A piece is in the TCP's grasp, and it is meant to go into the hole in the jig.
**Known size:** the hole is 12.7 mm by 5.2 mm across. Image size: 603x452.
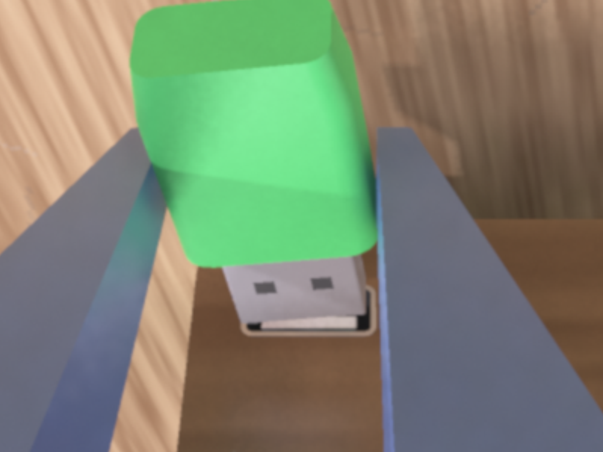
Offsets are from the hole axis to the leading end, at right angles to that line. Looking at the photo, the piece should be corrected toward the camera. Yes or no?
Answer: No

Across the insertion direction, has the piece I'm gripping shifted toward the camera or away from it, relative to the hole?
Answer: It has shifted toward the camera.

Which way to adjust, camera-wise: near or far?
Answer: Far.

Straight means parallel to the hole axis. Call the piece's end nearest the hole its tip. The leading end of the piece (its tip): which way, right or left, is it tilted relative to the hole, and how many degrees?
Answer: Right, 8°
